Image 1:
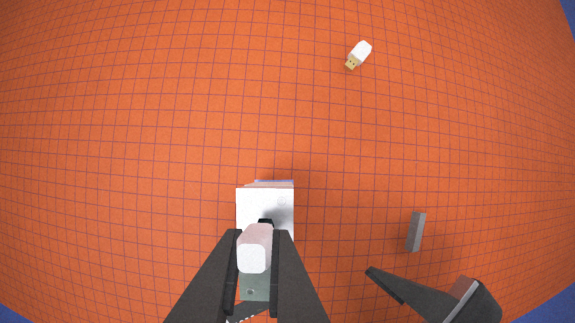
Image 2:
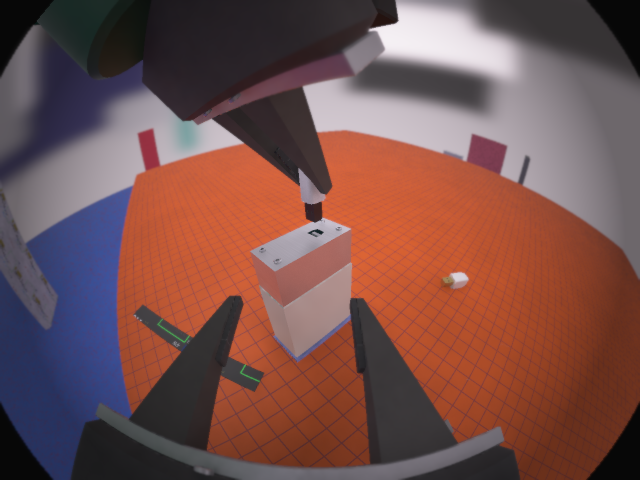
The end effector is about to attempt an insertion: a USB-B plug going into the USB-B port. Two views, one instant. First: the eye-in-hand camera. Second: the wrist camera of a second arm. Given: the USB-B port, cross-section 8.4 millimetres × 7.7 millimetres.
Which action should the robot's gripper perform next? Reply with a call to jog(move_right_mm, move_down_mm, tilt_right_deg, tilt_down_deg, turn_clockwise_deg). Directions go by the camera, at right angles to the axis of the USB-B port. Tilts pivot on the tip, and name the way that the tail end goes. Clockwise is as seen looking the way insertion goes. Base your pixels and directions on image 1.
jog(0.1, -0.1, 0, 0, 0)
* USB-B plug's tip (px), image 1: (263, 230)
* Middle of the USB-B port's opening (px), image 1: (265, 226)
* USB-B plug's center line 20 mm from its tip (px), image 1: (257, 243)
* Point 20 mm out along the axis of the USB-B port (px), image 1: (260, 236)
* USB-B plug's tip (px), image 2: (315, 219)
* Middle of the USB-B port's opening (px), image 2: (316, 232)
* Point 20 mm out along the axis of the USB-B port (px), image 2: (313, 202)
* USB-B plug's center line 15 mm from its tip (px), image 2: (313, 195)
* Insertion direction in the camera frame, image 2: [0.06, 0.86, 0.51]
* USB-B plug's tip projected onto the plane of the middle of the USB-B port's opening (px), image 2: (316, 232)
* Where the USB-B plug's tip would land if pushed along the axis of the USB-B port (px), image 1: (264, 226)

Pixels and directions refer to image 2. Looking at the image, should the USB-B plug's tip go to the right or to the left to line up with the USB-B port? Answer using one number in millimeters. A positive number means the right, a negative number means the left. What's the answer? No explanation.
+0.1
